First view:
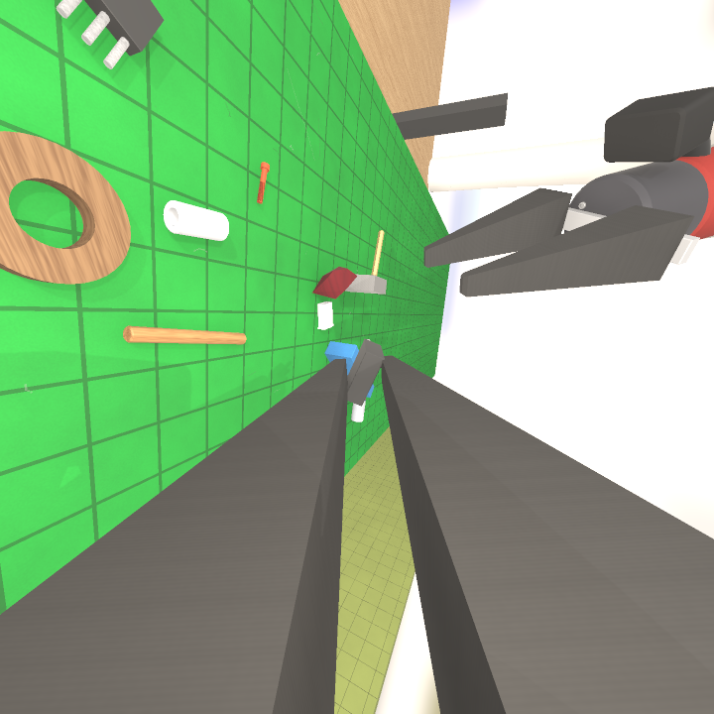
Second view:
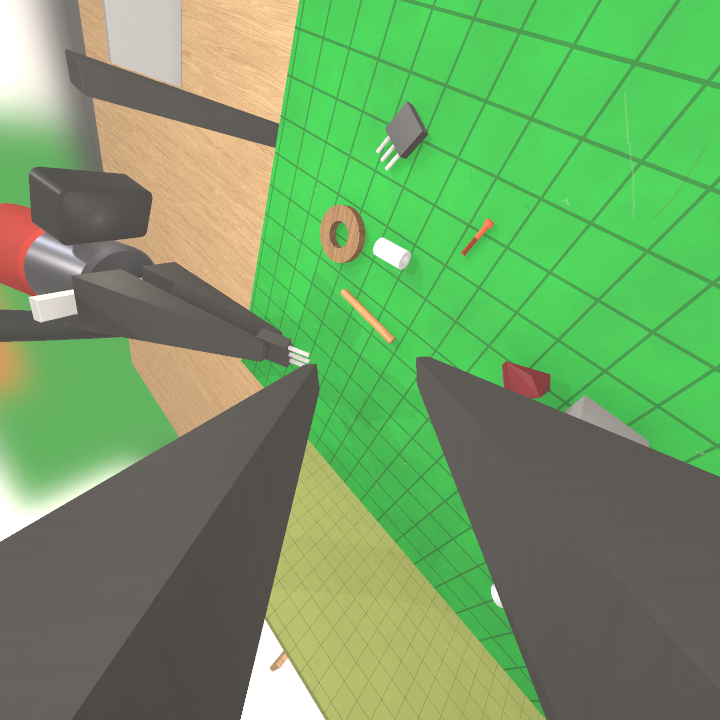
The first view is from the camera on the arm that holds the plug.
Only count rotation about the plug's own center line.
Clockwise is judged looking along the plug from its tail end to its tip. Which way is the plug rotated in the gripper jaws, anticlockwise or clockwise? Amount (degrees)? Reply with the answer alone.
Clockwise, 27.5°
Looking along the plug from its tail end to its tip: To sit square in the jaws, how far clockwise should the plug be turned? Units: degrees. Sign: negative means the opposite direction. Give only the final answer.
-27.5
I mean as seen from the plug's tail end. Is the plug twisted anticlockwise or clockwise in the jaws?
Clockwise
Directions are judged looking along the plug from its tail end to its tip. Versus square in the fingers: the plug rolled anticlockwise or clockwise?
Clockwise
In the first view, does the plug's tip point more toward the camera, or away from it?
Away
